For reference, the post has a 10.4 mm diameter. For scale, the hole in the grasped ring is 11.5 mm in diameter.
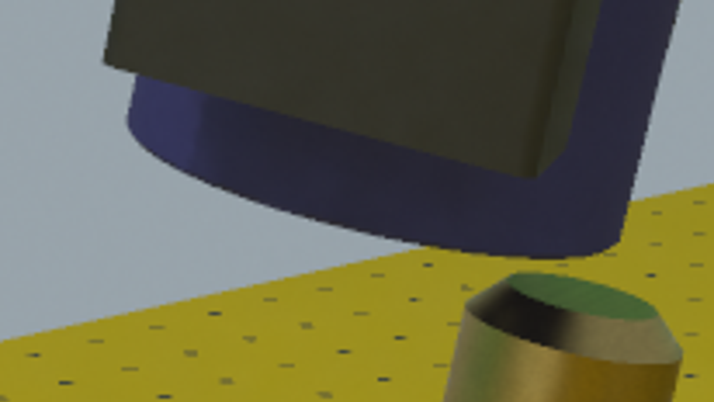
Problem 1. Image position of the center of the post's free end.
(582, 296)
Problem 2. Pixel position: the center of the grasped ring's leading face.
(374, 182)
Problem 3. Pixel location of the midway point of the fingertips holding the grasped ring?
(407, 54)
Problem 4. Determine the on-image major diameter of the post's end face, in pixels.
154
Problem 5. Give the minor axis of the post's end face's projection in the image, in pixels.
33
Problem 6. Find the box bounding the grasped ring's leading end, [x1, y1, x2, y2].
[125, 108, 619, 261]
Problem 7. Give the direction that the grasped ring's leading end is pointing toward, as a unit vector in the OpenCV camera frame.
[-0.24, 0.94, 0.22]
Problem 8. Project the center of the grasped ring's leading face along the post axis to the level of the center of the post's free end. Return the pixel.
(360, 242)
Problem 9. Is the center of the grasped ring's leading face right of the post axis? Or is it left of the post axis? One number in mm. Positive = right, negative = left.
-11
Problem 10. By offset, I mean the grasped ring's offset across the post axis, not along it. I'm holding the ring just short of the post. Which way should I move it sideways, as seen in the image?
Right.
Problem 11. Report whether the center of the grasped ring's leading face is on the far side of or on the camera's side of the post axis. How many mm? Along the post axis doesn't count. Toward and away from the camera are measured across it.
0 mm
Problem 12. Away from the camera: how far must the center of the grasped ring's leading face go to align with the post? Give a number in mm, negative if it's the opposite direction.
0
